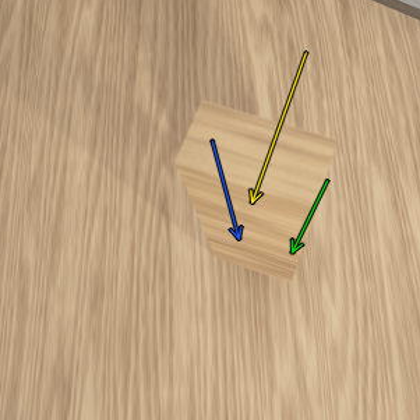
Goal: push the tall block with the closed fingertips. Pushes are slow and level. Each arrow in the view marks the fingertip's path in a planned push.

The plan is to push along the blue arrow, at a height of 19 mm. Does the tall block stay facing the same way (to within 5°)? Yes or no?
No
